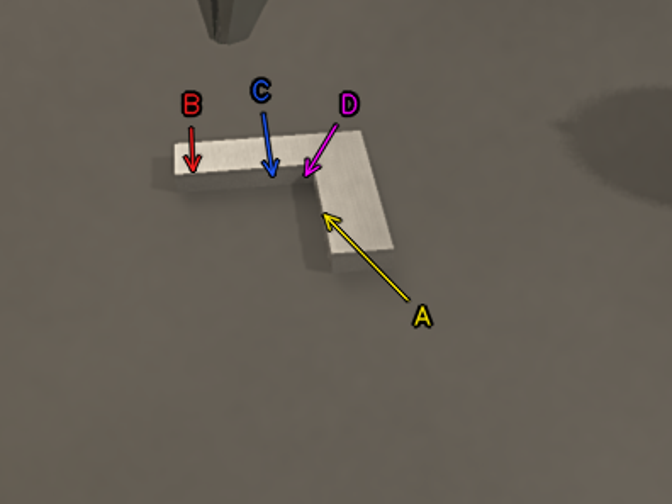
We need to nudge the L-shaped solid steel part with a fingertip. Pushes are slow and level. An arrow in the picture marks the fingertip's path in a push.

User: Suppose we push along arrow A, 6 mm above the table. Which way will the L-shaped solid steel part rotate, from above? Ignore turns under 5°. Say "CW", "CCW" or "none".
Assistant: none
